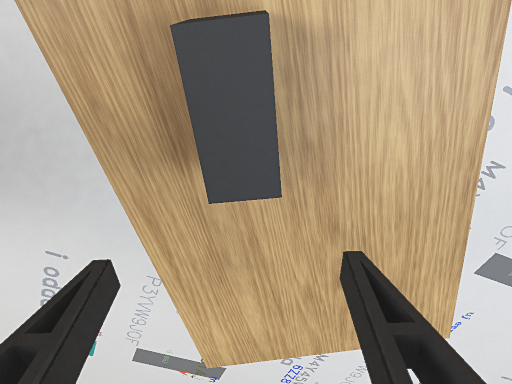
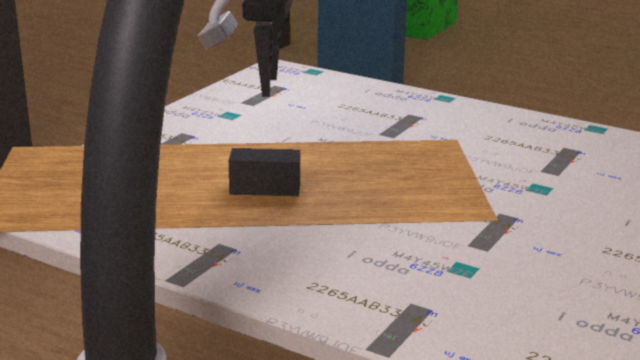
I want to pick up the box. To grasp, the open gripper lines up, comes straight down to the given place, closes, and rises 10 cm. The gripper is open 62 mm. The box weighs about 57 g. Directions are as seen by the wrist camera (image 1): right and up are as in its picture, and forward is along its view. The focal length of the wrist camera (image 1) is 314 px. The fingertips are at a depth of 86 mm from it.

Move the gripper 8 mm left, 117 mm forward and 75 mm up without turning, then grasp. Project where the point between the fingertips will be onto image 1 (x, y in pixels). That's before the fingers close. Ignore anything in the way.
[231, 109]

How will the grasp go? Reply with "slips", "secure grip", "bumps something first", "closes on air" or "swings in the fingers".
secure grip
